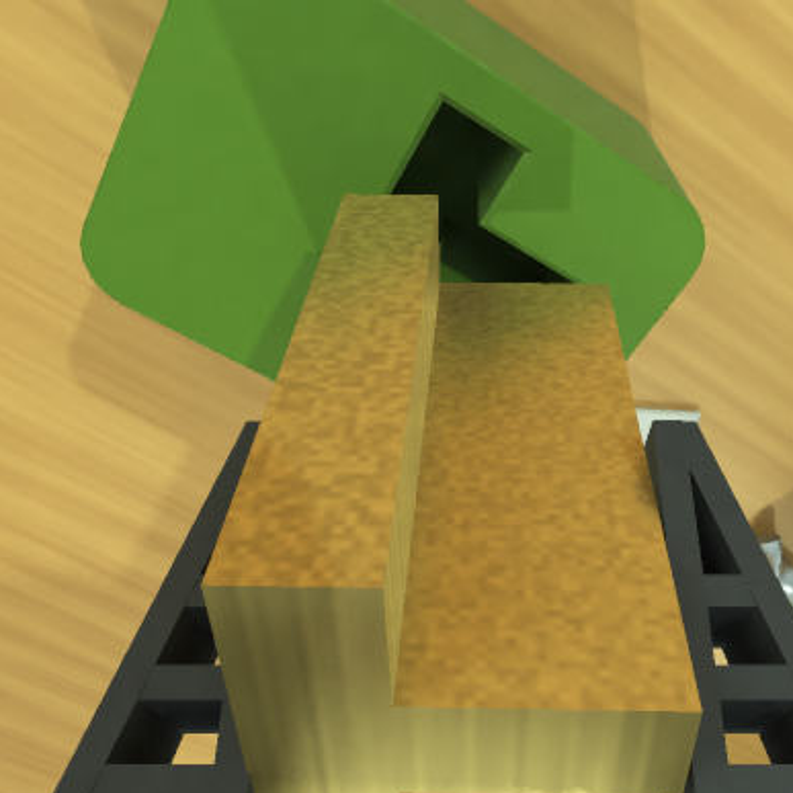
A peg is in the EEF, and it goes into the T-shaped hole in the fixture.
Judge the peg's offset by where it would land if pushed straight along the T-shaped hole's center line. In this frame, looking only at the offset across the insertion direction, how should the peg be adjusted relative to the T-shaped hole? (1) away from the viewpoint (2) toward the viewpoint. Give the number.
2

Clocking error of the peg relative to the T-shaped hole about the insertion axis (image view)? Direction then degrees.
CCW 32 deg

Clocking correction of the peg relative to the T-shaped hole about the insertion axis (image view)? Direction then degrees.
CW 32 deg

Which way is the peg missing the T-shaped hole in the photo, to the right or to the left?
It's missing it to the left.

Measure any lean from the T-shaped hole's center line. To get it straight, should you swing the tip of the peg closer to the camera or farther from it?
farther
